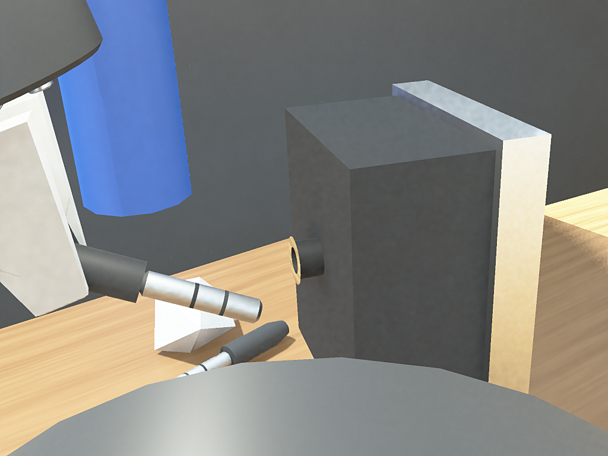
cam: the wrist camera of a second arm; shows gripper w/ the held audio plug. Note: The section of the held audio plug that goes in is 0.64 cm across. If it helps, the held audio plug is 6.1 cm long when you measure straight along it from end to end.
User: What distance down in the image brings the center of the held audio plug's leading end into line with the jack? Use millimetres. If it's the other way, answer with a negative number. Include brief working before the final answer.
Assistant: Tip at (259, 312), jack at (294, 260)
Gap along the axis ≈ 10.9 mm
Pushed straight in, it lands at (301, 304)
Its miss has a component of 45.0 px down in the image
Scale that way ≈ 3.94 px/mm
Offset = 45.0 / 3.94 = 11.4 mm
Final answer: -11.4
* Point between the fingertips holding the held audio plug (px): (65, 287)
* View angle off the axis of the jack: 79°
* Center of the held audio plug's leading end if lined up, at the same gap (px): (252, 267)
